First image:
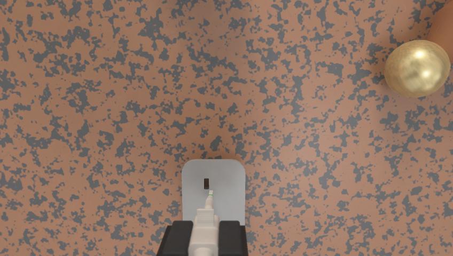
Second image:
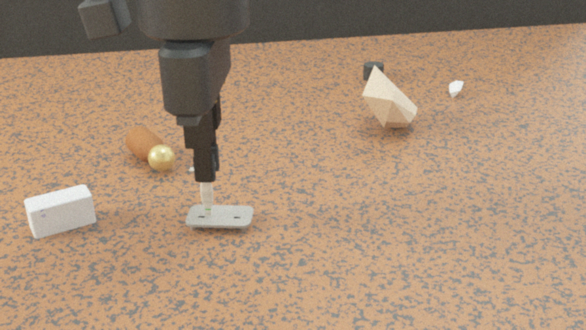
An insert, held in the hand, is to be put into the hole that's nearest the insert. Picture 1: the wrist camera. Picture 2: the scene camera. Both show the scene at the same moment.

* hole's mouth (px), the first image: [206, 183]
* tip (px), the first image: [211, 194]
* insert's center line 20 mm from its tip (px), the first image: [208, 215]
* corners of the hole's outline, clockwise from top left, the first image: [203, 178], [208, 178], [209, 189], [204, 189]
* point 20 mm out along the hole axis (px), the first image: [203, 203]
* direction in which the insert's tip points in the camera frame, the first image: [0.00, -0.19, 0.98]
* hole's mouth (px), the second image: [201, 216]
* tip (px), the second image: [208, 215]
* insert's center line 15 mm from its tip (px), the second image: [207, 197]
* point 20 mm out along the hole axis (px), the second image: [199, 193]
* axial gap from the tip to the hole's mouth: 0.2 mm
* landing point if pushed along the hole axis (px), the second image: [208, 215]
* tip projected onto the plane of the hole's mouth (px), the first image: [211, 194]

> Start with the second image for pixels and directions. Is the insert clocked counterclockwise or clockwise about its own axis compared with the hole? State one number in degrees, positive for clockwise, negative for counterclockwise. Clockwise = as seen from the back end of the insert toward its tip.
0.0

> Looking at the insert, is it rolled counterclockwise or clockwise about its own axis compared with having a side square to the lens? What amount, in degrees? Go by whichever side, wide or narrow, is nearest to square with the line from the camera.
Hard to tell from this view: probably between 42.0 degrees clockwise and 33.0 degrees counterclockwise. I'd look again from closer, or from another side.

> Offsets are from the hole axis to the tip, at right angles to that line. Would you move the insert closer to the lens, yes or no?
Yes

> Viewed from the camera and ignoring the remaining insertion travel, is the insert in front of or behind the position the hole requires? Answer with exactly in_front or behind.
behind
